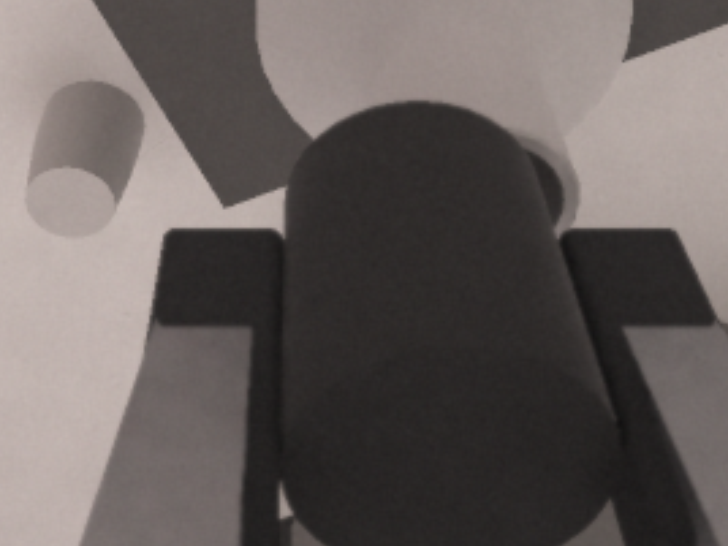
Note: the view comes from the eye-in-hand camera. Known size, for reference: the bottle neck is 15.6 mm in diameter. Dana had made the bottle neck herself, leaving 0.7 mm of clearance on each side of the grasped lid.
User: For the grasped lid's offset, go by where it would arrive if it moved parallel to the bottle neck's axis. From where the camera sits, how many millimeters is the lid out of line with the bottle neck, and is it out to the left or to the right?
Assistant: 6 mm, to the left
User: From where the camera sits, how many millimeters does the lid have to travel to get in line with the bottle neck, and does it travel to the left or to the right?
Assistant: 6 mm, to the right
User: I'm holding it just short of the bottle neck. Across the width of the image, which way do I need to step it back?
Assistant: To the right.
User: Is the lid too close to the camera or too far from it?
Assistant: Too close
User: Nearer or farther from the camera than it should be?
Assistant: nearer
